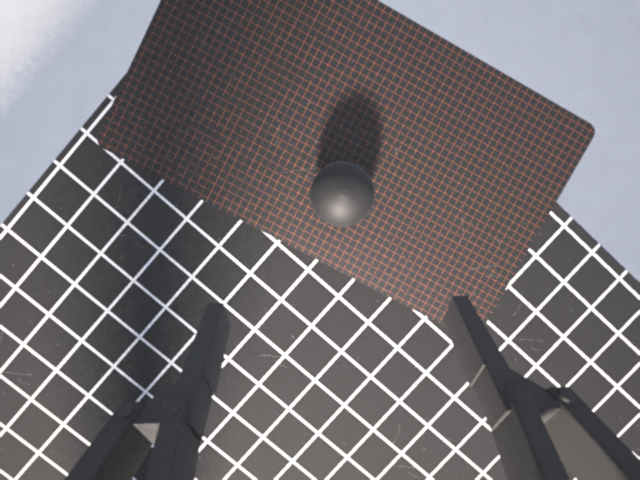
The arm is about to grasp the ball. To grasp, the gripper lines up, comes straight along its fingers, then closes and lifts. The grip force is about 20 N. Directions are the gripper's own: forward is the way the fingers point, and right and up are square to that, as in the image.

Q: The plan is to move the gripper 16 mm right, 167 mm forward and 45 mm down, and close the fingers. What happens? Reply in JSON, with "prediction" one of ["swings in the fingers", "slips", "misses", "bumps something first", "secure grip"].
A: {"prediction": "secure grip"}

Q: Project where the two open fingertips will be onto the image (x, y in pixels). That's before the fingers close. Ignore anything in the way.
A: (288, 200) and (391, 197)

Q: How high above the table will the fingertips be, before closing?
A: 36 mm

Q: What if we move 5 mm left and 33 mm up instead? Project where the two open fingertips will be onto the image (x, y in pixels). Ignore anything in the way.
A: (195, 261) and (455, 254)

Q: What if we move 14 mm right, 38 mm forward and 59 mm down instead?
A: (278, 321) and (426, 316)
